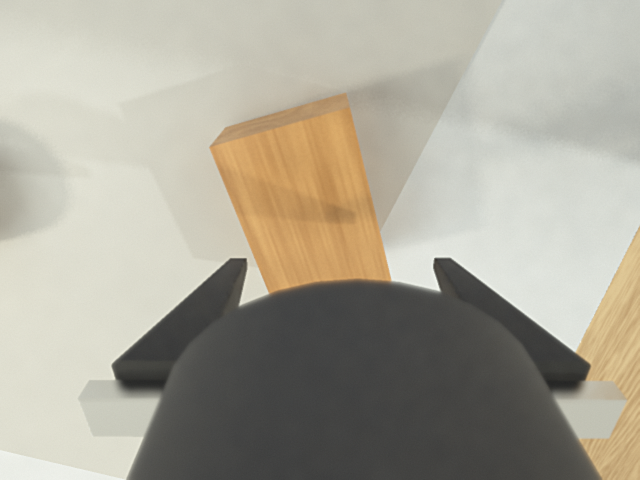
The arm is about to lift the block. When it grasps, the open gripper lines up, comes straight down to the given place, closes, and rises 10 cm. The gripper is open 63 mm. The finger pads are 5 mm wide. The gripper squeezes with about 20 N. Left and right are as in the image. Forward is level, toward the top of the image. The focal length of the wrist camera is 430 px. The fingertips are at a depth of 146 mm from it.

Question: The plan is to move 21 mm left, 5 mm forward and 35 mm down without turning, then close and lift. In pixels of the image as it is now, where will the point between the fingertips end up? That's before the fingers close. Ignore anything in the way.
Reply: (284, 206)

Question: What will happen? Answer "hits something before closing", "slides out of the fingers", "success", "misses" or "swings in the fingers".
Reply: hits something before closing

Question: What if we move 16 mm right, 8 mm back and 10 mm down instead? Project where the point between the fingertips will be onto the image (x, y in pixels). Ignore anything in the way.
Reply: (381, 268)

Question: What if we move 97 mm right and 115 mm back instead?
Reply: (543, 475)

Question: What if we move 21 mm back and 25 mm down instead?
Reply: (336, 275)

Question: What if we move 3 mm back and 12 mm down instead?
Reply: (338, 251)
